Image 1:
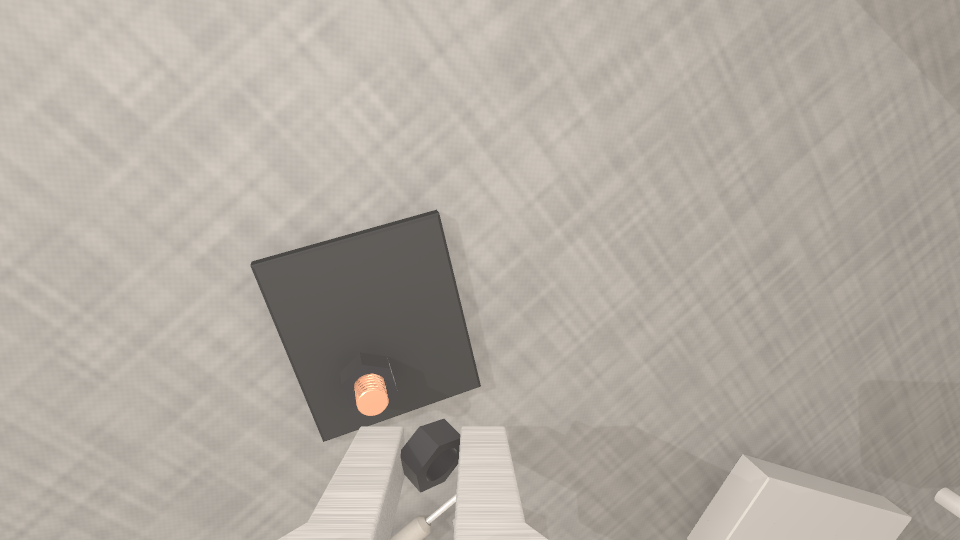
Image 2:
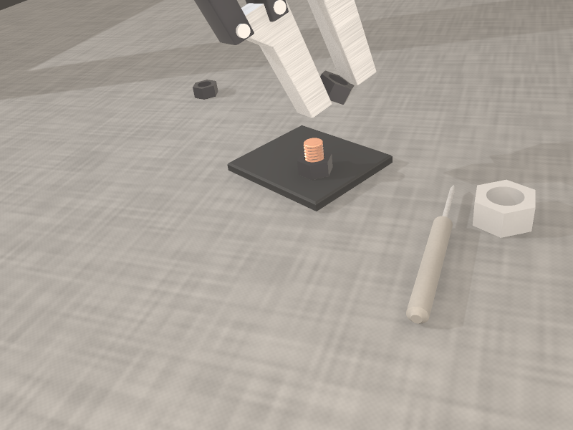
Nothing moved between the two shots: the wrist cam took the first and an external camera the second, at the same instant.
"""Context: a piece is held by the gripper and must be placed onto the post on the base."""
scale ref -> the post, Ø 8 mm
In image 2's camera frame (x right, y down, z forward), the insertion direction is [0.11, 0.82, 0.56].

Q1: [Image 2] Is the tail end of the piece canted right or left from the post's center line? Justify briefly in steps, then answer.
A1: Leading end at (330, 95)
10 mm back along its center line: (342, 72)
If it were straight, that would be at (328, 70)
The difference has a component of 13.2 px right
At about 2.64 px/mm, that's 13.2 / 2.64 = 5.0 mm
Its tail end leans asin(5.0 / 10) = 30° that way, so its leading end points left
Final answer: right
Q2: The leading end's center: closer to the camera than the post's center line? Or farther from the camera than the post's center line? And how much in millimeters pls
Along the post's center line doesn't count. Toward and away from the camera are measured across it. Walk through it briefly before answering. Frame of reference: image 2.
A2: Image 2: leading end at (330, 95), post at (313, 142)
Image 1: leading end at (422, 444), post at (372, 403)
Let g be the gap along the axis, d the offset away from image 2's camera, and s the offset to the right in image 2
s ≈ 8.4 mm
In image 2 it looks 17.2 mm out along the axis: 0.9 g + 0.44 d - 0.01 s = 17.2
In image 1 it looks 11.3 mm out along the axis: 0.57 g - 0.66 d + 0.49 s = 11.3
Solving: g = 17.2 mm, d = 4.0 mm
Final answer: farther, 4.0 mm
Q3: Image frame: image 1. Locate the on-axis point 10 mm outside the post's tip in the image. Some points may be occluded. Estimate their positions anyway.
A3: (377, 427)
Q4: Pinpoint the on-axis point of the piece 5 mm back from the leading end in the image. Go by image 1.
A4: (436, 459)
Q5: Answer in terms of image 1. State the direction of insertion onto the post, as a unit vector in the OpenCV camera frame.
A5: [-0.28, -0.34, 0.90]
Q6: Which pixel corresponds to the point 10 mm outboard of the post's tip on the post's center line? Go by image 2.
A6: (310, 119)
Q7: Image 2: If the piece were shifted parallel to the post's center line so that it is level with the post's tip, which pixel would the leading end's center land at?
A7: (333, 135)
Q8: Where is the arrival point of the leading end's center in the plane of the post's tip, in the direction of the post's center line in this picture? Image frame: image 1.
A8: (410, 400)
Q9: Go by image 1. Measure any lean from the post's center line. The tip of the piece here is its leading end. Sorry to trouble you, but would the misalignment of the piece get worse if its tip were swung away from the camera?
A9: No
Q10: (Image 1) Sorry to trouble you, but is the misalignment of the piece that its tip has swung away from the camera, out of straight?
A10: No
